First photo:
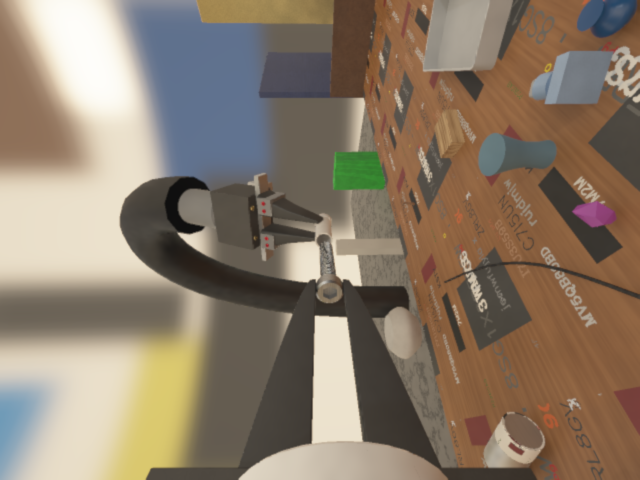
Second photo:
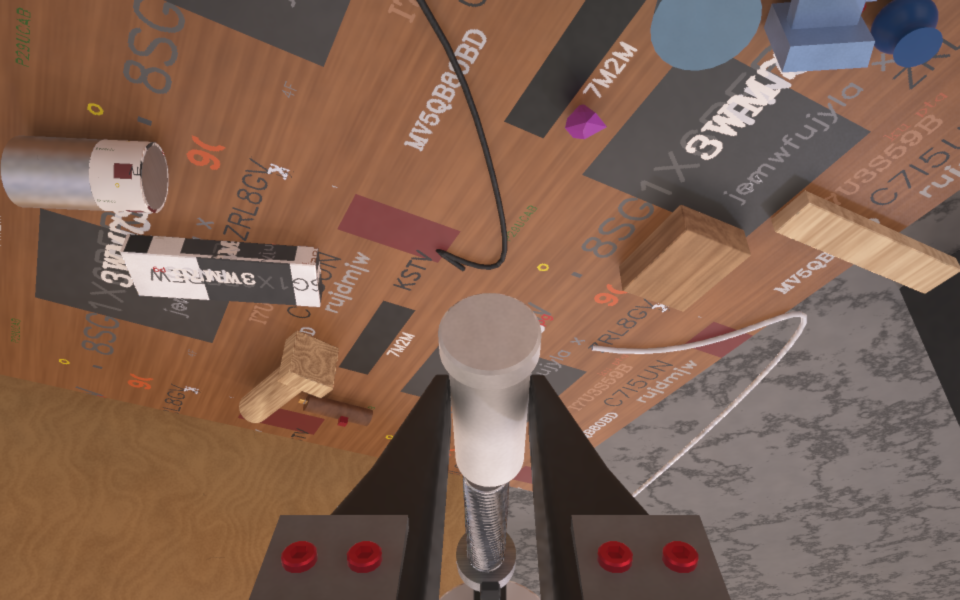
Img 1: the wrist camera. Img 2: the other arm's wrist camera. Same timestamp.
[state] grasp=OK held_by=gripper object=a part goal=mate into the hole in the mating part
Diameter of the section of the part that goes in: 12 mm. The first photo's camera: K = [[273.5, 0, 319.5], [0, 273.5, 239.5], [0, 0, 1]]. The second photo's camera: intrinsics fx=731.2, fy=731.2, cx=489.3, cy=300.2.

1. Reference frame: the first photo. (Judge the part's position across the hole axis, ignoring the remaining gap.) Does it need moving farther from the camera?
No.
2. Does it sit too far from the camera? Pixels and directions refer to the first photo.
Yes.
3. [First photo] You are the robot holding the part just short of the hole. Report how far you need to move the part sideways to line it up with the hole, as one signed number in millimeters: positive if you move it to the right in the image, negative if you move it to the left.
-1.7 mm
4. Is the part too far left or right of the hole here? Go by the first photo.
right
